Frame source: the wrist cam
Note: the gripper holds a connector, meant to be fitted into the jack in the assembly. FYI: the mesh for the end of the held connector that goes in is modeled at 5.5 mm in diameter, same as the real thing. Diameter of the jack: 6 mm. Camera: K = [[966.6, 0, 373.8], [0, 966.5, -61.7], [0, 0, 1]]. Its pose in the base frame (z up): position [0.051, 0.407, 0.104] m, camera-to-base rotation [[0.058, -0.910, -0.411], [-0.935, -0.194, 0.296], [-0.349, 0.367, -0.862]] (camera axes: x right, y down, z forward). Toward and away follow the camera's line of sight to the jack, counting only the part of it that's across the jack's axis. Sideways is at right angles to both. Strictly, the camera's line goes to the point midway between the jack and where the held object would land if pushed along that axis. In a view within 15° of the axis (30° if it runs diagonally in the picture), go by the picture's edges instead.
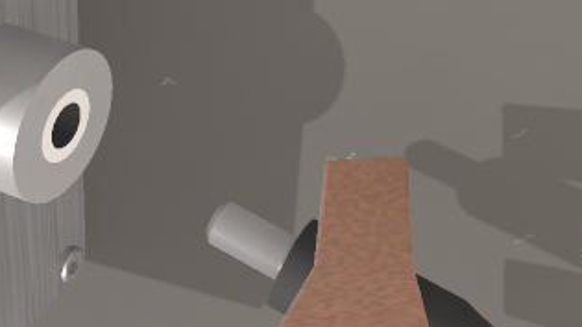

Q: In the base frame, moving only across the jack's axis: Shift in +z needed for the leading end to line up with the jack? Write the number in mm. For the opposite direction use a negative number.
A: 1

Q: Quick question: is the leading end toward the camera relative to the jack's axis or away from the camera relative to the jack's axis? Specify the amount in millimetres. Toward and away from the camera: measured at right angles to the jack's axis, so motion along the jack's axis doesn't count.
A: Away, 5 mm

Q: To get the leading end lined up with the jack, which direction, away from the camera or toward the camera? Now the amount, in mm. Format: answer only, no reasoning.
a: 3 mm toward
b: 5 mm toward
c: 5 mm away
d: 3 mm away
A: b

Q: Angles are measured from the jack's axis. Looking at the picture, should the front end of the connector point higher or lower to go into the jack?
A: lower

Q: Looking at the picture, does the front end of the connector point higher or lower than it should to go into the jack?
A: higher

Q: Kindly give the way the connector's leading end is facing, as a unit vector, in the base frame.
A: [0.22, 0.97, -0.03]

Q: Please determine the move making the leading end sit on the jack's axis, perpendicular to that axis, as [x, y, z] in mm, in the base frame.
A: [7.1, -0.3, 0.7]

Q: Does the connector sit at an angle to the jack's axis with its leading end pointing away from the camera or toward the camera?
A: Toward
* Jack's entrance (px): (66, 125)
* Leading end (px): (215, 219)
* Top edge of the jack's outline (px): (75, 102)
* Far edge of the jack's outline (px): (77, 129)
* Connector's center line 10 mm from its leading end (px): (285, 258)
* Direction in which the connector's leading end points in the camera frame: [-0.89, -0.40, 0.22]
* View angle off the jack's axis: 60°
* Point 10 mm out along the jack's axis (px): (135, 149)
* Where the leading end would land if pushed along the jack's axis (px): (71, 167)
